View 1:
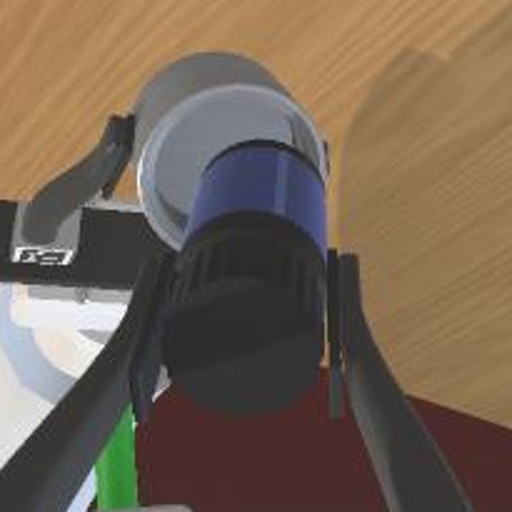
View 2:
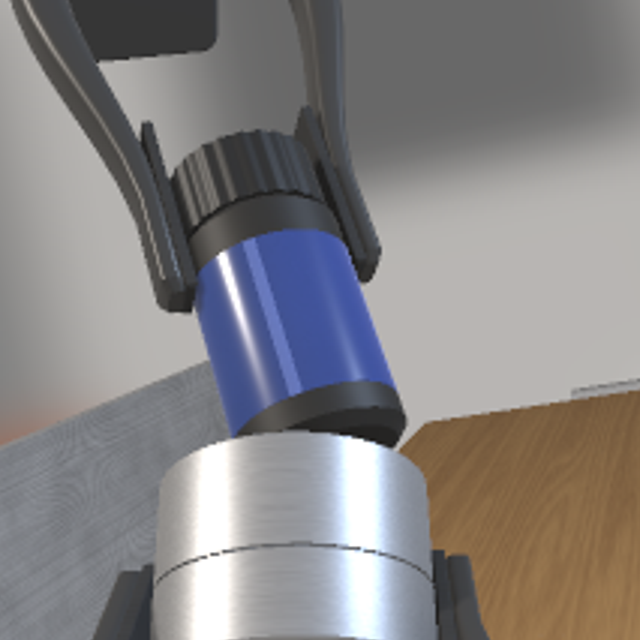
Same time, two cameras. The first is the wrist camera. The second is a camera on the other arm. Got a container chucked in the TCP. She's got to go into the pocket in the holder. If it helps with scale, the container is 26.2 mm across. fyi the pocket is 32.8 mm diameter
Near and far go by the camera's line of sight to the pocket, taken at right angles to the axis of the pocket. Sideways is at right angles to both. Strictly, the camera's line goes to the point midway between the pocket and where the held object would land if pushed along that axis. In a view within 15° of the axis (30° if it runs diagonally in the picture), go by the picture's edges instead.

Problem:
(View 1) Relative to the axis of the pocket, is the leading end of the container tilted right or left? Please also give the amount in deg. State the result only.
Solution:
16° right
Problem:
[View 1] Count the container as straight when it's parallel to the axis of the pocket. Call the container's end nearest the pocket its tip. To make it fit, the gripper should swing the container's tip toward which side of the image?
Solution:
Left
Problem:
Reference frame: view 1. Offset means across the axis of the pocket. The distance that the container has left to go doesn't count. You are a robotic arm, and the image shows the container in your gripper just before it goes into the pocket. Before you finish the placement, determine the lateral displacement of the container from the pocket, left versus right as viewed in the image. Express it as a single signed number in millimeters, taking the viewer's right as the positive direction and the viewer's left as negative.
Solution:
+3.1 mm
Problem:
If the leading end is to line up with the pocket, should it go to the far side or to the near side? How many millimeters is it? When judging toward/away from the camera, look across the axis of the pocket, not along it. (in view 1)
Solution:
4.9 mm to the near side
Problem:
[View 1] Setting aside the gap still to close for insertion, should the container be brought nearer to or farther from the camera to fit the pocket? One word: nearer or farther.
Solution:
nearer
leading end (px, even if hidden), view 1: (262,194)
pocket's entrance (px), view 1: (234,175)
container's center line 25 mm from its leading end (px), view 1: (254,255)
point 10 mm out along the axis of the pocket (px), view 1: (244,193)
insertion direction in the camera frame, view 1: [-0.27, -0.24, 0.93]
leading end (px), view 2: (328,459)
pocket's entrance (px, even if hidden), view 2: (293,491)
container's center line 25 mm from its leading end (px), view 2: (283,317)
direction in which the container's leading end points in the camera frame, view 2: [0.30, 0.86, -0.42]
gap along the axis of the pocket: 4.1 mm
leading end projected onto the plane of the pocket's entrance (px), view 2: (329,484)
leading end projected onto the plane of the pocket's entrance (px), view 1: (258,186)
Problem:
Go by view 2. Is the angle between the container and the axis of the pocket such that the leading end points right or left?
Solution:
right
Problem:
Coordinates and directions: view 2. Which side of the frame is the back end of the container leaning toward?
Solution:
Left
